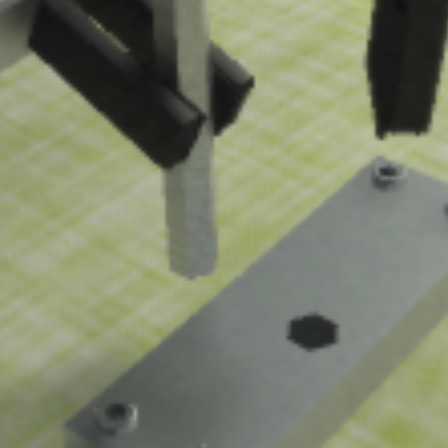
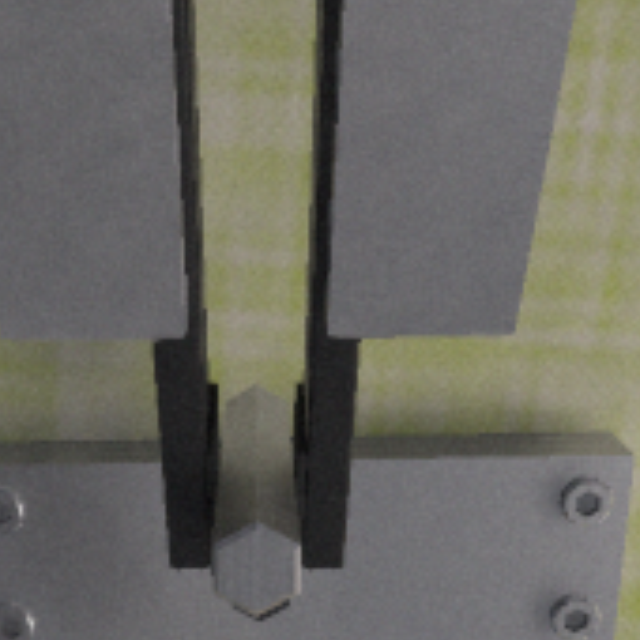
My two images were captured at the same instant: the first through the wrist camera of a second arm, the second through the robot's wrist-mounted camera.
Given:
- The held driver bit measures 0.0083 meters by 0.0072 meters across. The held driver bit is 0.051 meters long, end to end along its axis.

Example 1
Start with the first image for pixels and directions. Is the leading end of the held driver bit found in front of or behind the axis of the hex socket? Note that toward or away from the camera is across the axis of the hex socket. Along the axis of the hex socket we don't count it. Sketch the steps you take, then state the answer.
The first image: leading end at x=193, y=265, hex socket at x=312, y=331
The second image: leading end at x=256, y=417, hex socket at x=259, y=591
Let g be the gap along the axis, d the offset away from the first image's camera, and s the offset to the right in the first image
s ≈ -18.5 mm
In the first image it looks 9.9 mm out along the axis: 0.73 g + 0.68 d + 0.04 s = 9.9
In the second image it looks -20.5 mm out along the axis: 0.38 g - 0.55 d + 0.74 s = -20.5
Solving: g = 1.9 mm, d = 13.7 mm
=> behind

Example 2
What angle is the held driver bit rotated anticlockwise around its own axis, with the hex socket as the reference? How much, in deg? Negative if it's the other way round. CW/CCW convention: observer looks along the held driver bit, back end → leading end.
-1

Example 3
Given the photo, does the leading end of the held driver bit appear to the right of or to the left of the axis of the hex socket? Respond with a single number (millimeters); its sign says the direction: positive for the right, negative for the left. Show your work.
Leading end at x=193, y=265, hex socket at x=312, y=331
Gap along the axis ≈ 1.9 mm
Pushed straight in, it lands at x=194, y=274
Its miss has a component of 118.6 px to the left
Scale that way ≈ 6.42 px/mm
Offset = 118.6 / 6.42 = 18.5 mm
=> -18.5

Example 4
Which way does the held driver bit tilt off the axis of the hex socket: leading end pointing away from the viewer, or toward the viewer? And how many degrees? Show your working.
If it were straight, the held driver bit would be seen about 50° from end-on
It's seen about 50° from end-on
Its back end leans 50 - 50 = 0°
=> 0°

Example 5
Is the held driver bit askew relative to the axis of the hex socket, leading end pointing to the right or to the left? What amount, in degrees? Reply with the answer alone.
0°

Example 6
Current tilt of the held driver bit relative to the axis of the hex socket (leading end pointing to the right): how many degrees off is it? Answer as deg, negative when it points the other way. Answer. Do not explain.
0
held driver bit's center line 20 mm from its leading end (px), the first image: x=188, y=164
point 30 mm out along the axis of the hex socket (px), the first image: x=318, y=173
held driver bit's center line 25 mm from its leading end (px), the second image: x=256, y=478
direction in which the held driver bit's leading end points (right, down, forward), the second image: [0.03, -0.40, 0.92]
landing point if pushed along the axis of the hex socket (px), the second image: x=256, y=413

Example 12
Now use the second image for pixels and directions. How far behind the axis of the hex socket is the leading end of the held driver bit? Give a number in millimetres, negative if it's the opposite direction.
-22.9
